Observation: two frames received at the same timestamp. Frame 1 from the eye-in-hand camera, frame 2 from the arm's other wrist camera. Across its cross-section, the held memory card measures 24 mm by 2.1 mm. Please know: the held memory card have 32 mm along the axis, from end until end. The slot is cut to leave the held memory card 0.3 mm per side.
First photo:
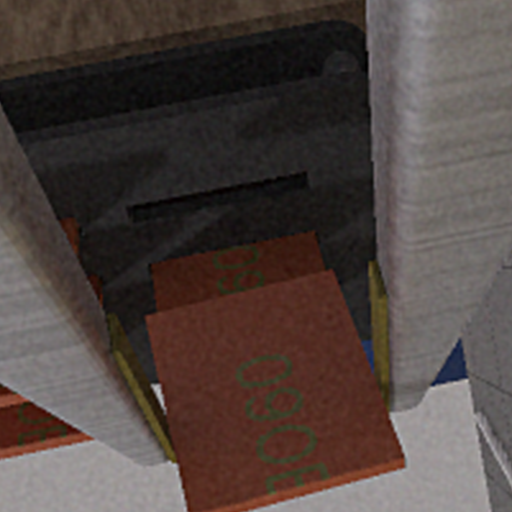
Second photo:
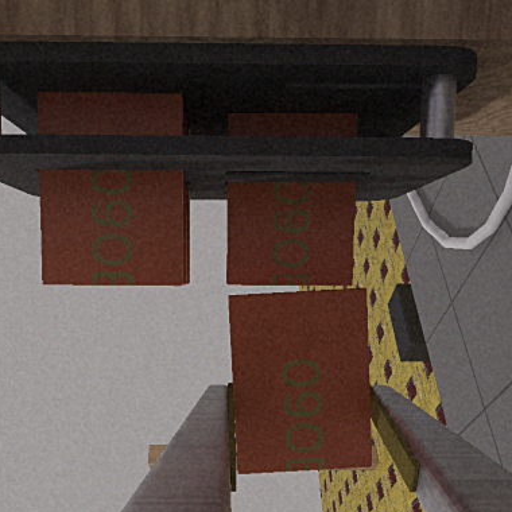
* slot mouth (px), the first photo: (220, 198)
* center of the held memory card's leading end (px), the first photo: (241, 297)
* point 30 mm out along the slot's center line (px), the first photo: (252, 352)
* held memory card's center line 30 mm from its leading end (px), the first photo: (295, 478)
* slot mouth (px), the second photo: (299, 173)
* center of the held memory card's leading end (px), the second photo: (296, 291)
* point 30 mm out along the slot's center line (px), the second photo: (295, 347)
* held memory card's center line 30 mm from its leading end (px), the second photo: (303, 458)
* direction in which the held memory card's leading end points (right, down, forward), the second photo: [-0.06, -0.99, -0.09]
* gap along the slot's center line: 20 mm
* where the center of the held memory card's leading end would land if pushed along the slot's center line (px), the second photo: (299, 173)
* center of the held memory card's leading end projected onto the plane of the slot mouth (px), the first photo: (220, 199)

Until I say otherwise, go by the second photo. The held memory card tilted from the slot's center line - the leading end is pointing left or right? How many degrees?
left, 4°

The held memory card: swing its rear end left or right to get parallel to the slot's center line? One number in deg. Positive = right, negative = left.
-4

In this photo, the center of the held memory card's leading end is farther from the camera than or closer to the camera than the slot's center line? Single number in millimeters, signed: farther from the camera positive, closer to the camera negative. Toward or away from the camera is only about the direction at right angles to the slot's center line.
0
